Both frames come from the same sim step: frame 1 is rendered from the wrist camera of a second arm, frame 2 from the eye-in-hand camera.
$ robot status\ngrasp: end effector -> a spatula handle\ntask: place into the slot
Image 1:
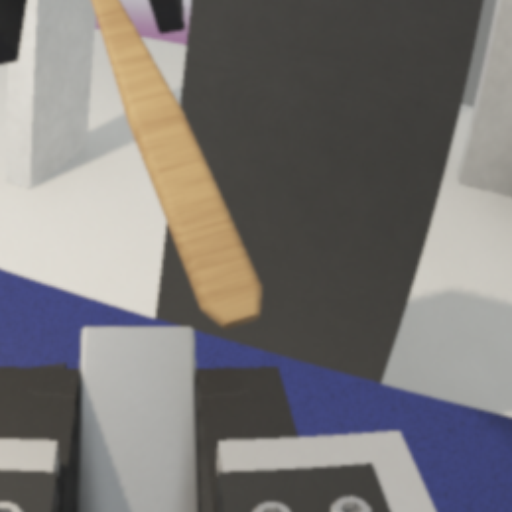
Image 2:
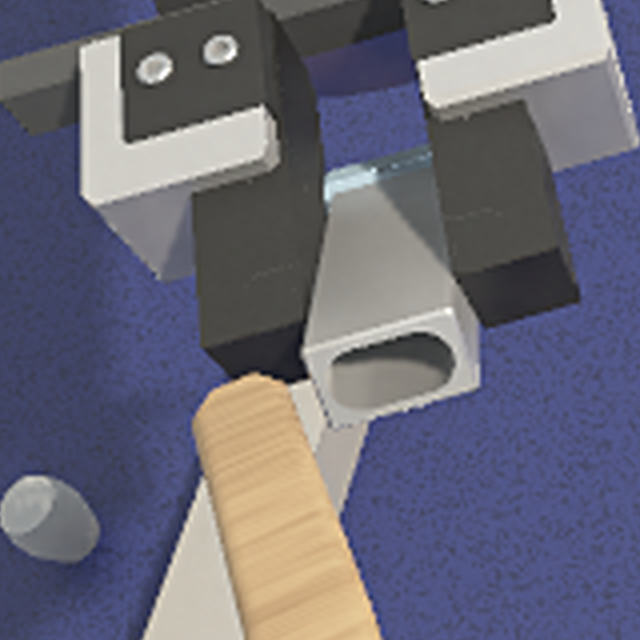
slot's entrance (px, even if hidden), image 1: (137, 340)
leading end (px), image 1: (241, 321)
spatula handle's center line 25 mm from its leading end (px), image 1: (186, 189)
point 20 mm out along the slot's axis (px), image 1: (137, 227)
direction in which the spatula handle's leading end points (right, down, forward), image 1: [0.29, 0.76, -0.58]
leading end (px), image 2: (236, 391)
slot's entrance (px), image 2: (390, 371)
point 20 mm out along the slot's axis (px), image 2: (380, 492)
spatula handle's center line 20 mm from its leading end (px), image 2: (268, 494)
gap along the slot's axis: 1.3 mm
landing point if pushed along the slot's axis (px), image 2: (237, 384)
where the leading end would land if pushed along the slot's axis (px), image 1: (241, 329)

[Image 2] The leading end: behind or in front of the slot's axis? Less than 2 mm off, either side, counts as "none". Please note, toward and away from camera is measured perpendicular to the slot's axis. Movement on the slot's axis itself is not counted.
behind

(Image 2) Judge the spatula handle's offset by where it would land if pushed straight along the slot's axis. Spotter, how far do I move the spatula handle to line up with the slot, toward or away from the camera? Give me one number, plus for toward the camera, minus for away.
+3.8 mm

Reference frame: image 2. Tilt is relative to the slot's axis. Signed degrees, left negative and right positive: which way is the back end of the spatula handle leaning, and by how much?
+15.1°

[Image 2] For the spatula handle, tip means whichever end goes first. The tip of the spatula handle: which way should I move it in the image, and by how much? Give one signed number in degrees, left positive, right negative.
-15.1°

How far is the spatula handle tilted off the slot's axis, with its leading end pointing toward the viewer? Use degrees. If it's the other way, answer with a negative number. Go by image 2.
-7.6

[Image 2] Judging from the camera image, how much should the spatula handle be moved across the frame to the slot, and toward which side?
15.0 mm toward the right

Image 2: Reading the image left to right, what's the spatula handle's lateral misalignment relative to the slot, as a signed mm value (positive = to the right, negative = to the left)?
-15.0 mm
